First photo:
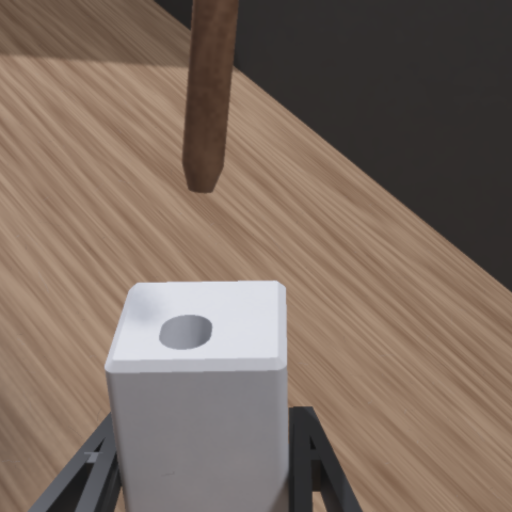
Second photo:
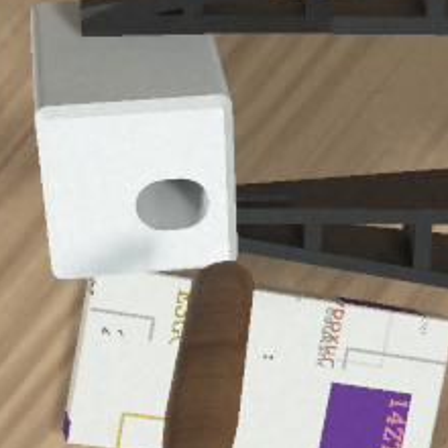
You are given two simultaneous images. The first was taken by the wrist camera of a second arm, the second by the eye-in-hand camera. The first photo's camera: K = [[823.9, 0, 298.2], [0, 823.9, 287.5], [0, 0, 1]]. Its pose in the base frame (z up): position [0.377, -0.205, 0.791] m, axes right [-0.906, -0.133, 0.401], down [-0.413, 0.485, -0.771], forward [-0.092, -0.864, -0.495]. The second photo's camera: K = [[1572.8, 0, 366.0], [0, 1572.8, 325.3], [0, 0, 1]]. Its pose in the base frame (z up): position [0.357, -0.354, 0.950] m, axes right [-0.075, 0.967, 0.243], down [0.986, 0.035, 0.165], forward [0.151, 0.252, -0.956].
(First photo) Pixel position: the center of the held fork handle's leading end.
(200, 189)
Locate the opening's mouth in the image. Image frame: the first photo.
(186, 331)
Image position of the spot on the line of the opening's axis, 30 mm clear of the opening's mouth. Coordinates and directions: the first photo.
(172, 168)
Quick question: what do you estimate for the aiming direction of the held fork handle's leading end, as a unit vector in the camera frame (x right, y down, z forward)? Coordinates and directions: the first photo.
[-0.12, 0.94, 0.32]
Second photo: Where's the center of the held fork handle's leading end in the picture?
(224, 273)
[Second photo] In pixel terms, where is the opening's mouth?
(172, 204)
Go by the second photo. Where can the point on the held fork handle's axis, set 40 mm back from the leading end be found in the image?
(201, 418)
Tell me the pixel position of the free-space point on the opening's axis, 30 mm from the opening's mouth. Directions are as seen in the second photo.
(192, 310)
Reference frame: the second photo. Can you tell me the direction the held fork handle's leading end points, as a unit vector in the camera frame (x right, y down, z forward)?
[-0.01, -0.45, 0.89]
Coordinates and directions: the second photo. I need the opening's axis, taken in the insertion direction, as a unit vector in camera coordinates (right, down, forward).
[-0.19, -0.55, 0.81]
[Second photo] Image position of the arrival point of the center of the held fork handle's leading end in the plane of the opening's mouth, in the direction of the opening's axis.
(202, 175)
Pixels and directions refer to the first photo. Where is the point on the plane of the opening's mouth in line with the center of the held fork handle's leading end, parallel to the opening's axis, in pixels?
(211, 346)
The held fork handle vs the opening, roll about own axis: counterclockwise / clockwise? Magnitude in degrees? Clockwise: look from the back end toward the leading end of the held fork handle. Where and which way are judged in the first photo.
Counterclockwise, 6.5 deg
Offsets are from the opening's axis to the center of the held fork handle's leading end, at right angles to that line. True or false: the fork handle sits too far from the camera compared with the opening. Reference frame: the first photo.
False
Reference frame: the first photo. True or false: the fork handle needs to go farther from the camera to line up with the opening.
True
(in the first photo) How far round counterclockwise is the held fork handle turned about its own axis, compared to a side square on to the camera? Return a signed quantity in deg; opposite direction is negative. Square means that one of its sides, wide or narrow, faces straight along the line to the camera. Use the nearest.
+2.9
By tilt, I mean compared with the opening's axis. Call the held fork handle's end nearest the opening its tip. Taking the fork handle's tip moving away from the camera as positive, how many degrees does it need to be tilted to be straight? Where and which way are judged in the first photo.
9.4°
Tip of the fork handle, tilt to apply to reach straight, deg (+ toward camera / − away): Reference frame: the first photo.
-9.4°
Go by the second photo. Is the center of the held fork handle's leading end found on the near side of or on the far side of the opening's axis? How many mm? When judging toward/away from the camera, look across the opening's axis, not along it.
Near side, 4 mm
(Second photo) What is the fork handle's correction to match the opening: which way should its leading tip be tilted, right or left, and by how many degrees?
Left, 9.3 degrees
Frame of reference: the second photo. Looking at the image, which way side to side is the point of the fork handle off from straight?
Right
